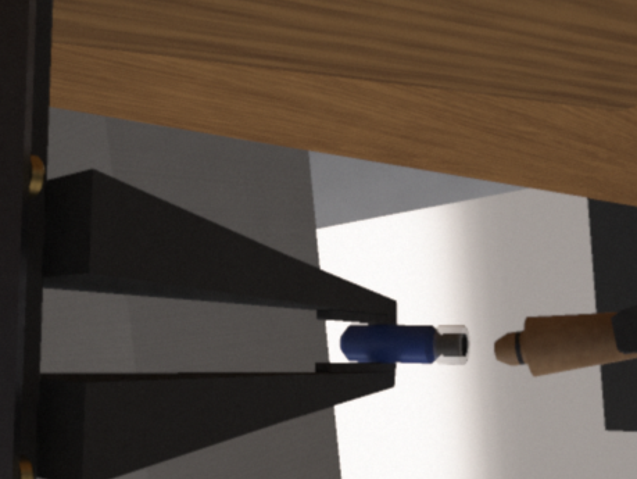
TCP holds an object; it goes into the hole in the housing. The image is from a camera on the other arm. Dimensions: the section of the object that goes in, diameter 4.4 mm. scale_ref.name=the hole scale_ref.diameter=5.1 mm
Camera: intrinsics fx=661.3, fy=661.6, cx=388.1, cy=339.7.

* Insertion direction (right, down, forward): [-0.92, -0.02, 0.40]
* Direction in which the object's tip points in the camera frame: [-0.90, 0.12, 0.42]
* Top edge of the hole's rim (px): (465,333)
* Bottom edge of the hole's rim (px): (464,357)

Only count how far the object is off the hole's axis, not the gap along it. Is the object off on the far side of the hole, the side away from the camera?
No

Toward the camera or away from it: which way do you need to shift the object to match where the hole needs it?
Away
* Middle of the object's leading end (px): (496,350)
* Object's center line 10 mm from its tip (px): (573,341)
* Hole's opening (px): (464,345)

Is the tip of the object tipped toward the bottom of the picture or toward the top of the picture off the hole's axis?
Down
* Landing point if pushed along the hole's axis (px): (363,347)
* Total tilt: 8°
